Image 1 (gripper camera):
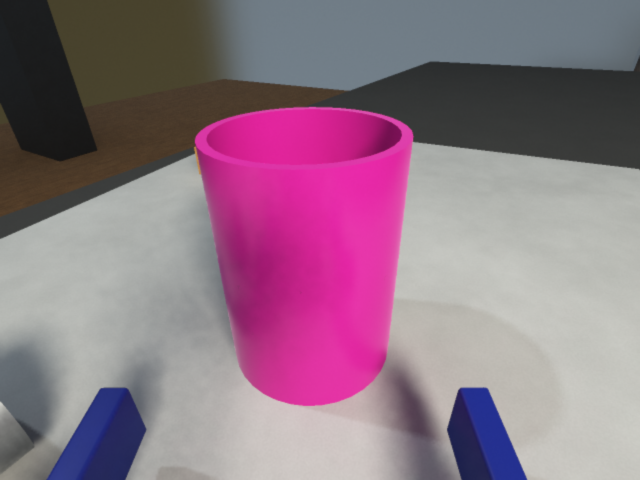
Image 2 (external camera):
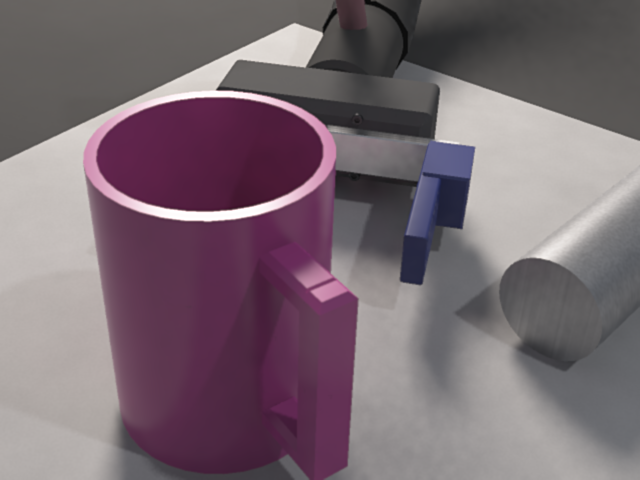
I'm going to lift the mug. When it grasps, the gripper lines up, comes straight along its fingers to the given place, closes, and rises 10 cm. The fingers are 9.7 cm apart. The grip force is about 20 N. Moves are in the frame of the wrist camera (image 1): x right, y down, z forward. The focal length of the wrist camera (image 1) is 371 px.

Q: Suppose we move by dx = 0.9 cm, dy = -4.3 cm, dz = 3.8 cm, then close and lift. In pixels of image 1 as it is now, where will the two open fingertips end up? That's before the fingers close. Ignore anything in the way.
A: [205, 264] and [441, 262]

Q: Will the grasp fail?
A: No.

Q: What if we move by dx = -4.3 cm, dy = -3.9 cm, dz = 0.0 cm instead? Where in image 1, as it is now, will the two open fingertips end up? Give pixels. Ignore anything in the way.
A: [0, 284] and [311, 283]

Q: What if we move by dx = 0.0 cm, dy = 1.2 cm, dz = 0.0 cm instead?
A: [138, 447] and [451, 448]
